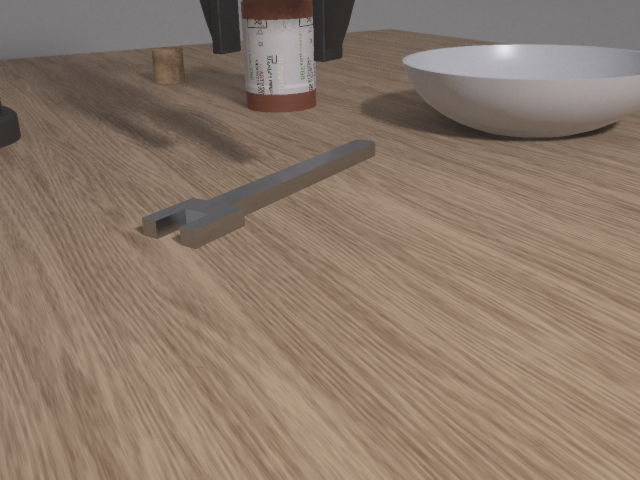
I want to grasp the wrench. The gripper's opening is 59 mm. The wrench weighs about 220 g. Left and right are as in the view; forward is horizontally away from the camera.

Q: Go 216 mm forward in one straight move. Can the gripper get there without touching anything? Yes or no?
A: No
